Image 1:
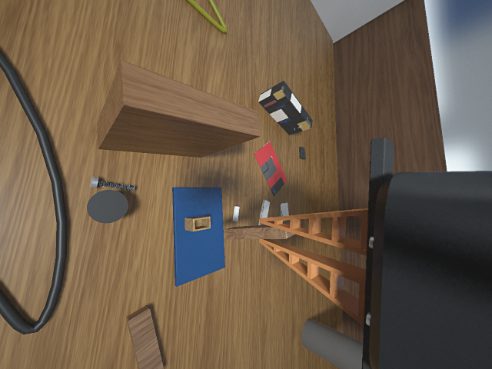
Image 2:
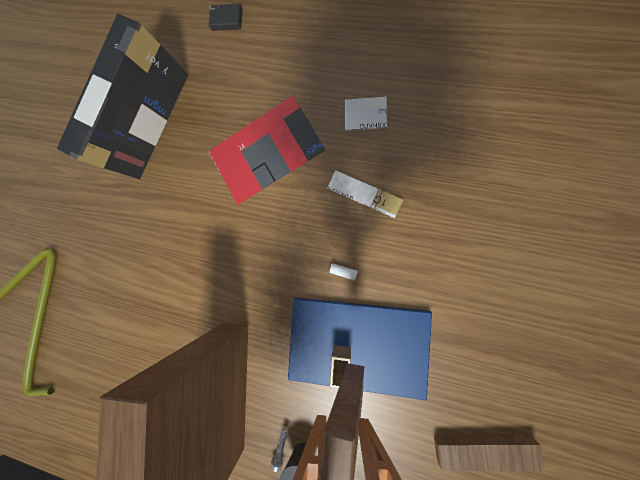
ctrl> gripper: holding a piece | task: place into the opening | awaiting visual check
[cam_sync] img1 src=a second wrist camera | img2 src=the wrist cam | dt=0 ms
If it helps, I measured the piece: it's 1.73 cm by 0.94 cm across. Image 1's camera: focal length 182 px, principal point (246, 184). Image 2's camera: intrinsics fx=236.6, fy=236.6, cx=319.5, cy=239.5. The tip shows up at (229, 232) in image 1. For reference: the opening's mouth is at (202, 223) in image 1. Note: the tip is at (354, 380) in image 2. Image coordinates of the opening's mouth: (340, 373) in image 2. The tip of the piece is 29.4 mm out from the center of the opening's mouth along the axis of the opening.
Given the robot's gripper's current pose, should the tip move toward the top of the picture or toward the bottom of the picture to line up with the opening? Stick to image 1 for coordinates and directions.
Up
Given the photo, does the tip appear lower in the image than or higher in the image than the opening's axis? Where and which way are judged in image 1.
Lower
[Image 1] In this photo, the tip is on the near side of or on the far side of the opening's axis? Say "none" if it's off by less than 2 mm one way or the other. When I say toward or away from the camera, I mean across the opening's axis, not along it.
Far side
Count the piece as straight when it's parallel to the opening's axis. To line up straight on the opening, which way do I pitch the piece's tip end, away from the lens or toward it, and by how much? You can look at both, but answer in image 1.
Away from the lens, 7°
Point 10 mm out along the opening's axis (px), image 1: (207, 224)
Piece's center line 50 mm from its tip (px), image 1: (273, 231)
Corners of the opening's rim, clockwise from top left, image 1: (194, 220), (209, 218), (209, 227), (195, 229)
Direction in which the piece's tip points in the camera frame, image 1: [-0.79, 0.18, 0.58]
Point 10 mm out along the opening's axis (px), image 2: (339, 381)
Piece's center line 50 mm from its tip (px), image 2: (343, 435)
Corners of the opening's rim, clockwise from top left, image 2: (333, 359), (348, 361), (346, 387), (332, 385)
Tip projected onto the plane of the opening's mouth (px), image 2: (354, 356)
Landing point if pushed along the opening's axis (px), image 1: (212, 230)
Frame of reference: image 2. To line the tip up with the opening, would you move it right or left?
Left
